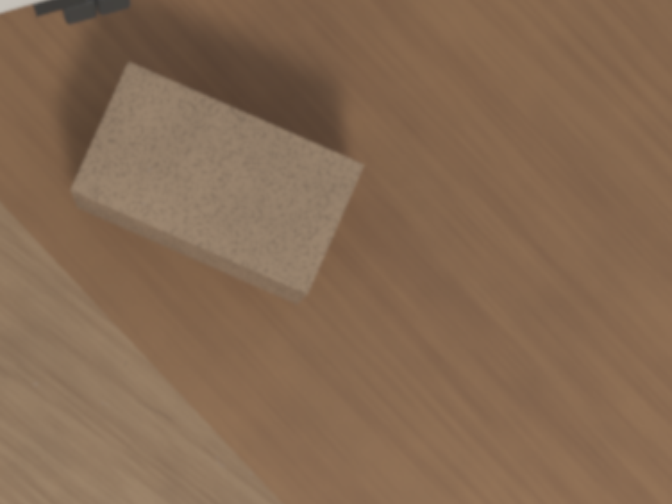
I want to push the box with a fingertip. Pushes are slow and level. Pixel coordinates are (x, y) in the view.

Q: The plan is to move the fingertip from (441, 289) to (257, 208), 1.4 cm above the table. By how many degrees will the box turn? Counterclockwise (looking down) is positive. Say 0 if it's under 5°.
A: 0
